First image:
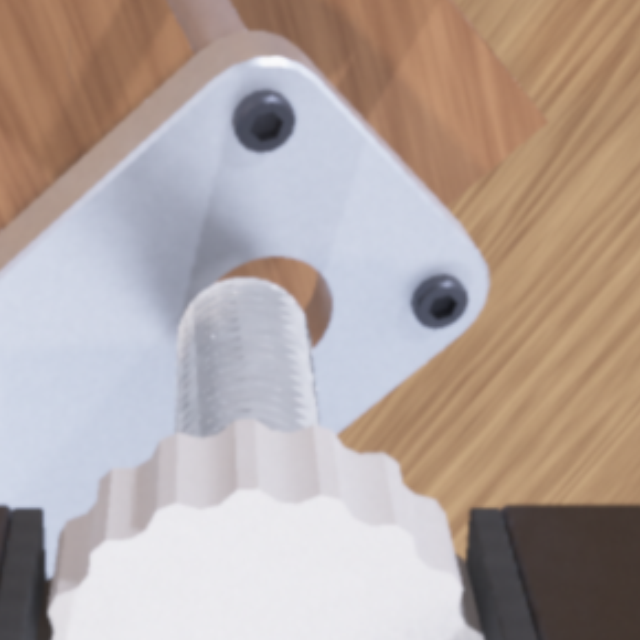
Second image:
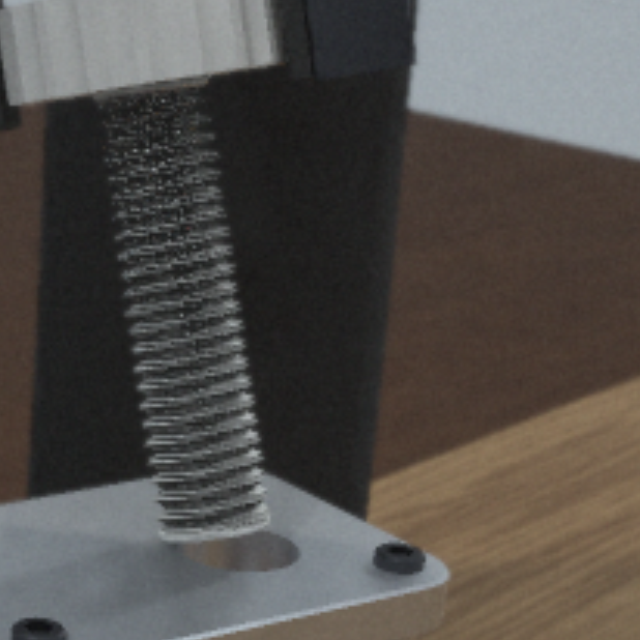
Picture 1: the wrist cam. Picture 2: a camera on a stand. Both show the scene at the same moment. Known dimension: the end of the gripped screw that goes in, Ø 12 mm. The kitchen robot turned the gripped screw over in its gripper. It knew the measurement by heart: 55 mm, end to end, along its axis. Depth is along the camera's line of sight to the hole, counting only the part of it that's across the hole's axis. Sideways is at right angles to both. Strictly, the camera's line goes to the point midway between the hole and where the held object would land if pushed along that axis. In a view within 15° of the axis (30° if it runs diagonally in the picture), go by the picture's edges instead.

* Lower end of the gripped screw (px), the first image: [243, 337]
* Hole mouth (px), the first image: [265, 317]
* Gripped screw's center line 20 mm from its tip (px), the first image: [248, 438]
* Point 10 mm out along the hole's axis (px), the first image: [295, 381]
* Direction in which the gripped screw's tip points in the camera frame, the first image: [0.00, -0.50, 0.87]
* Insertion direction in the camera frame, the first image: [-0.24, -0.64, 0.73]
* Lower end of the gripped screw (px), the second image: [215, 531]
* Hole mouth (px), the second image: [238, 548]
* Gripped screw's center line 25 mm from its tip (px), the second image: [180, 289]
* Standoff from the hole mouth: 1.8 mm
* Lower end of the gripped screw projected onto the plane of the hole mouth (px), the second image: [214, 547]
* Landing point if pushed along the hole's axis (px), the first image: [238, 325]
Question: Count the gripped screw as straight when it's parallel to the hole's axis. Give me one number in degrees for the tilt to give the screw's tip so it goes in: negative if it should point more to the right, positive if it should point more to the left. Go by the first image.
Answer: +8°
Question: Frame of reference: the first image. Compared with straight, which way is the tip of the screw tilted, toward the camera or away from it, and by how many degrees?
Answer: Away from the camera, 16°
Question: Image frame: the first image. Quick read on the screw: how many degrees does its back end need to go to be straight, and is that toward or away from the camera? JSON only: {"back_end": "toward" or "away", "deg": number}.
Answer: {"back_end": "away", "deg": 16}
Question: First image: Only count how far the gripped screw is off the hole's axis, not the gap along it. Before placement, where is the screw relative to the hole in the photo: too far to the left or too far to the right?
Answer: It's too far to the left.
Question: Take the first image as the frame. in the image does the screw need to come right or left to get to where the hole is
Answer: right
